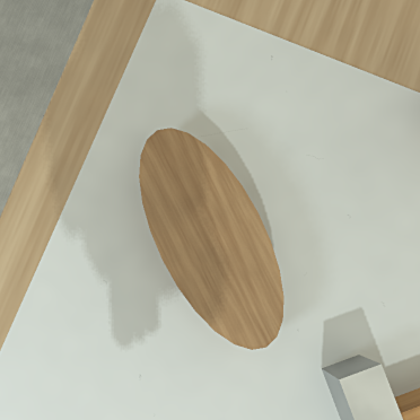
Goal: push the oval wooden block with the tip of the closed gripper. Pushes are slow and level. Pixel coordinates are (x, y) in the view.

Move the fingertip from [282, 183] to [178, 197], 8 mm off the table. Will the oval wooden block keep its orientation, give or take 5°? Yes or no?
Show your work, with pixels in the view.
In the view, it goes mostly left.
The center of mass is at [209, 238].
The push's line passes above the center of mass.
Pushing left, above the center of mass, turns it counterclockwise.
Answer: No
